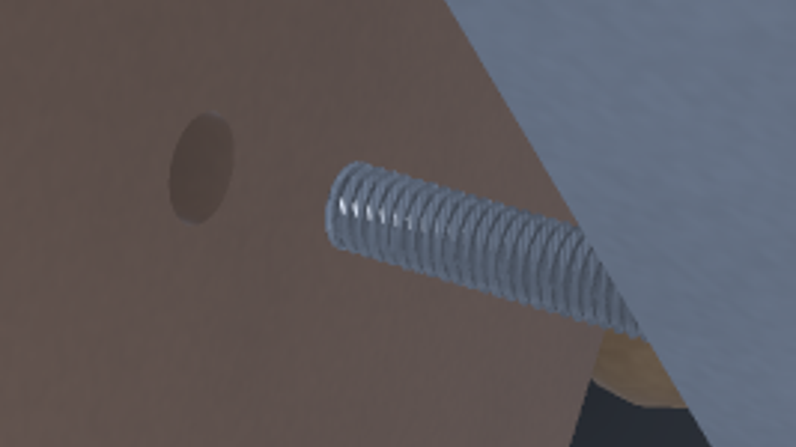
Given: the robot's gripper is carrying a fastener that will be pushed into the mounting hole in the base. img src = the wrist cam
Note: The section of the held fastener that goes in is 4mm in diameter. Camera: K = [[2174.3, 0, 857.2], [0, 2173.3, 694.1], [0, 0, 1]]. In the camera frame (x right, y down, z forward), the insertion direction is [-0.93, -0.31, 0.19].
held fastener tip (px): (346, 204)
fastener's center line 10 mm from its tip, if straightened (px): (553, 265)
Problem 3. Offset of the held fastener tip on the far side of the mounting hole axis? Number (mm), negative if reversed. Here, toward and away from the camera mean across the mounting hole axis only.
-0.8
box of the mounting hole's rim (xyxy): [169, 112, 234, 225]
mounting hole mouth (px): (202, 168)
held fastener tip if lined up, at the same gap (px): (353, 213)
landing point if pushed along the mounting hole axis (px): (195, 159)
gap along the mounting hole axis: 7.6 mm
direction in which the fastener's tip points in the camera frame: [-0.93, -0.31, 0.19]
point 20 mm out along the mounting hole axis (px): (608, 289)
